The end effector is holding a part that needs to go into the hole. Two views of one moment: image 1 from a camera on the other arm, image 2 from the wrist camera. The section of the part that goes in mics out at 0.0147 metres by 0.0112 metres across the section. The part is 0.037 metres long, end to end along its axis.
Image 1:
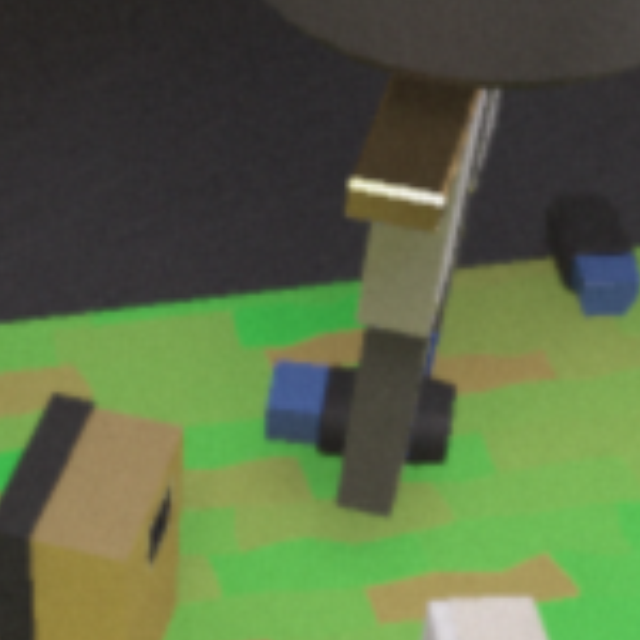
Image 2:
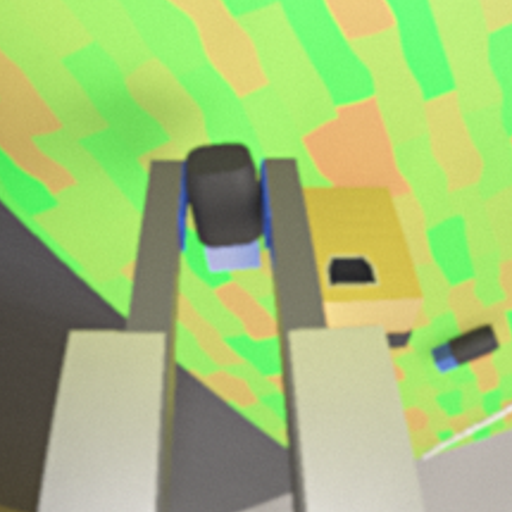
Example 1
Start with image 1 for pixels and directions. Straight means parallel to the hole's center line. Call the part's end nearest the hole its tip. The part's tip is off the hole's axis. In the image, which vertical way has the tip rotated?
Down
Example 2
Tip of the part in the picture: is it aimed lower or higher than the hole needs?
lower
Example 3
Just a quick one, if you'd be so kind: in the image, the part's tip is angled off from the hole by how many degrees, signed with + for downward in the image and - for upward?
+5°
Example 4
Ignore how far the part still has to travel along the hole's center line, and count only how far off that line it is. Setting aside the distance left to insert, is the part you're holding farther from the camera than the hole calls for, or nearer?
Farther
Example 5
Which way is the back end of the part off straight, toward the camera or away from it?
Away from the camera, by 4°.
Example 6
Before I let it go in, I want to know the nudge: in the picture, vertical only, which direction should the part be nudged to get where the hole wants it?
Down
